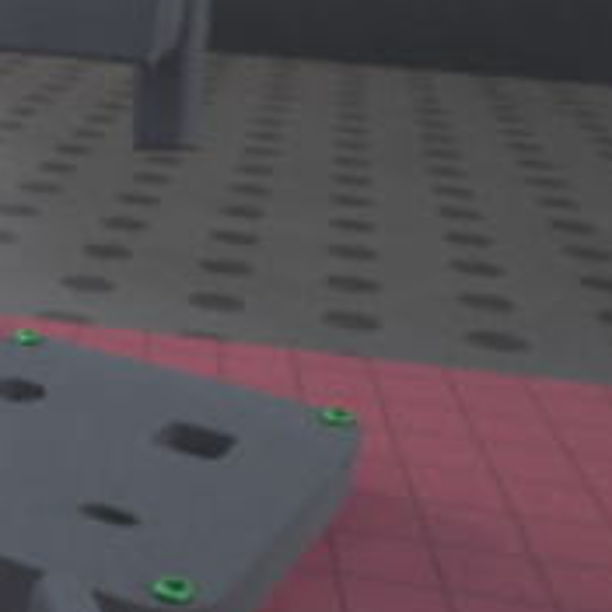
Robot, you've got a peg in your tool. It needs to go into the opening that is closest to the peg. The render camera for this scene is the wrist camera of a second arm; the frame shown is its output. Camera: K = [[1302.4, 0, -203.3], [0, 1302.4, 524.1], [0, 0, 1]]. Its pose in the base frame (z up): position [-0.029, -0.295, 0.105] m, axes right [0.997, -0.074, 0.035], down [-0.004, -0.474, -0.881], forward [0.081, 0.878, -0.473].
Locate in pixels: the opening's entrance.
(109,513)
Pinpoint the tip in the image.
(165,150)
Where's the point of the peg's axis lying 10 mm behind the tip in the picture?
(169,69)
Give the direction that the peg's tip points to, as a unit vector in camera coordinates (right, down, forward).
[0.04, 0.95, 0.31]
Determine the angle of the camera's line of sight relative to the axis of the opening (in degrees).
64
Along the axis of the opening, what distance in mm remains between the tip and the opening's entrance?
55.9 mm
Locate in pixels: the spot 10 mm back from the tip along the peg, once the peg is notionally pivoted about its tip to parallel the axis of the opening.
(178,70)
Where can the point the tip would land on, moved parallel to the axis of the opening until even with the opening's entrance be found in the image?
(103,526)
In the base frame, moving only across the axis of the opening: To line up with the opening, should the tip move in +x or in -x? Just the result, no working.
+x
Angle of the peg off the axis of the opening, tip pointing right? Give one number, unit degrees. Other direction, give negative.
7
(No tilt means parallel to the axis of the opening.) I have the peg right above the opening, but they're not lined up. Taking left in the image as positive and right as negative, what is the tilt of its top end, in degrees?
7°
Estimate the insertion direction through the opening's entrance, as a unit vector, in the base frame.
[0.00, 0.00, -1.00]
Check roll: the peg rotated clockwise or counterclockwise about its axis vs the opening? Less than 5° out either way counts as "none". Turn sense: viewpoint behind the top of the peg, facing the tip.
clockwise
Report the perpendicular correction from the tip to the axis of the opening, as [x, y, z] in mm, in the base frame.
[2.1, 4.2, 0.0]
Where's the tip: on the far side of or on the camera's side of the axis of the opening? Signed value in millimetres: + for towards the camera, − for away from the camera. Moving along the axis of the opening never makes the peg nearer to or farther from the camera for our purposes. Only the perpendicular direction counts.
4.7
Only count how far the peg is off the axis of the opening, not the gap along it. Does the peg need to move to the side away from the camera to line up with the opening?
Yes
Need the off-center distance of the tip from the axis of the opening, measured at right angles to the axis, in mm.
4.7
